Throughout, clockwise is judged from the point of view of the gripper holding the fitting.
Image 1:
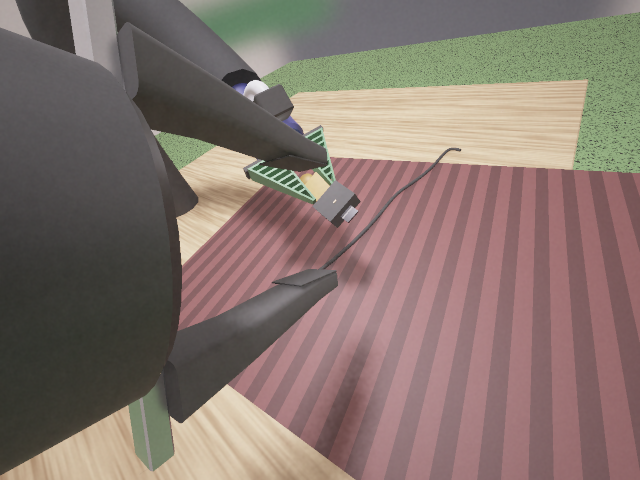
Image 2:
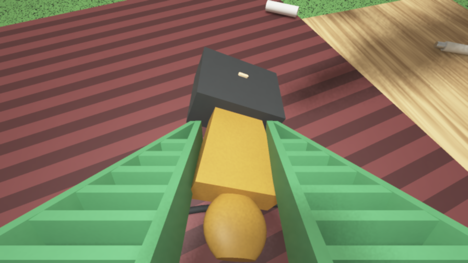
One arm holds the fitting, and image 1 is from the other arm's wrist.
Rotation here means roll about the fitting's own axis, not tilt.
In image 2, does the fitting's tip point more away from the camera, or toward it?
Away

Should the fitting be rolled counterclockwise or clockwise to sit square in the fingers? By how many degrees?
Counterclockwise, 22°

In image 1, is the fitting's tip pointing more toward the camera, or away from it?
Toward

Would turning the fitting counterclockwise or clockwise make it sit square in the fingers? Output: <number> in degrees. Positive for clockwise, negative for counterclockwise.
-22
